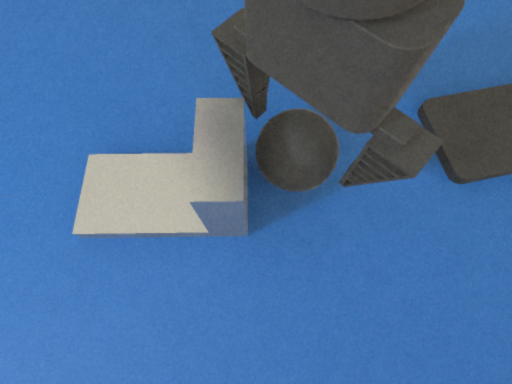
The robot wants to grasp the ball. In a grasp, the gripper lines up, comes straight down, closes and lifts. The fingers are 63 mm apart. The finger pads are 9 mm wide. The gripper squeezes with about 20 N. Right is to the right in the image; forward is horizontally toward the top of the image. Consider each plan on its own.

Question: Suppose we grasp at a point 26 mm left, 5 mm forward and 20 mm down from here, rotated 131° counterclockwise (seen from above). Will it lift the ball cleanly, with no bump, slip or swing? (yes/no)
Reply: no

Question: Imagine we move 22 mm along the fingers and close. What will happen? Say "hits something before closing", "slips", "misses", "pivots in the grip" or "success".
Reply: success

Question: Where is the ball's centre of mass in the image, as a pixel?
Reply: (296, 151)

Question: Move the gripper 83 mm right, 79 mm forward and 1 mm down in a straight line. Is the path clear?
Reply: Yes

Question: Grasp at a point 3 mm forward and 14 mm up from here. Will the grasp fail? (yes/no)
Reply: yes

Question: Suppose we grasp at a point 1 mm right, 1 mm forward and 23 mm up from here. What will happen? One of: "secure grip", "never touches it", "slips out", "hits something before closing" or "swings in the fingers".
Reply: never touches it
